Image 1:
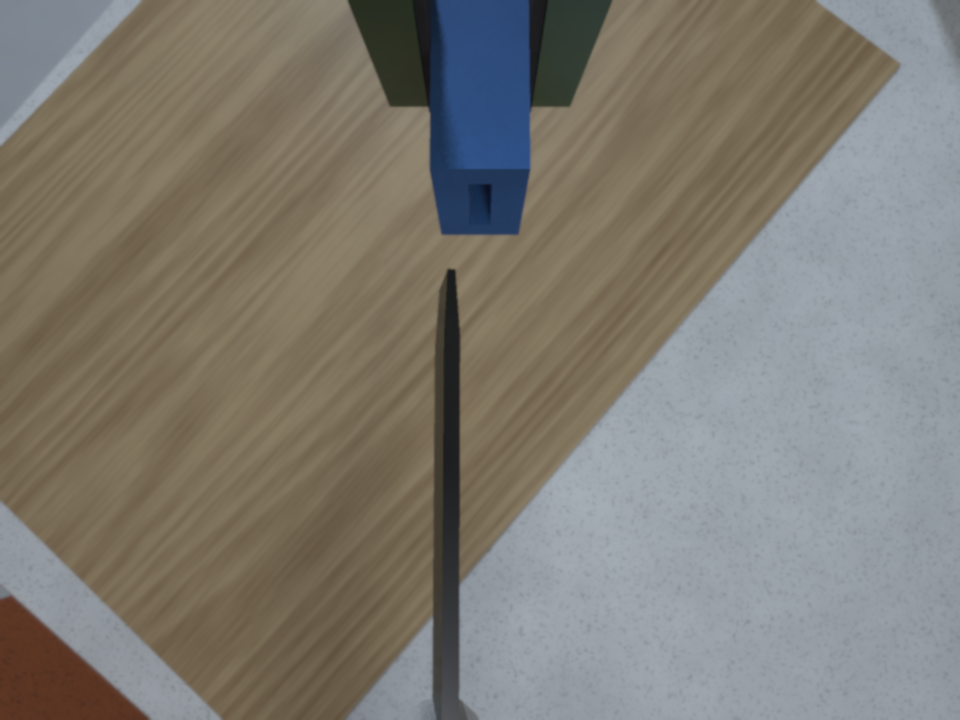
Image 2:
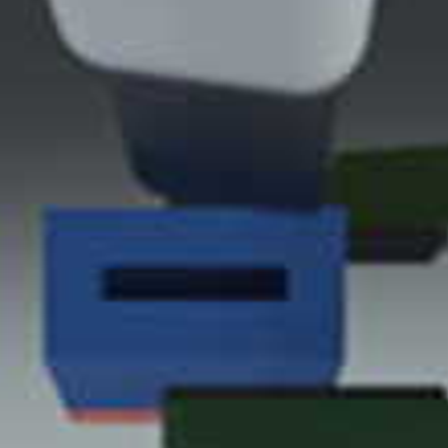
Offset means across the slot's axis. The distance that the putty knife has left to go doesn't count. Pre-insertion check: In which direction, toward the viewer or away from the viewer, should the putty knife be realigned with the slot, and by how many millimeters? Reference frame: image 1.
Away from the viewer, 2.8 mm
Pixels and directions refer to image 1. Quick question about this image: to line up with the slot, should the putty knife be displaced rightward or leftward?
It should be displaced rightward.
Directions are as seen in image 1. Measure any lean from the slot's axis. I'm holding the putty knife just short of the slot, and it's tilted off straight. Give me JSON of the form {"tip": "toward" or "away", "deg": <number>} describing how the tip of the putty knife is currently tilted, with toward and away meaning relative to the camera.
{"tip": "toward", "deg": 2}
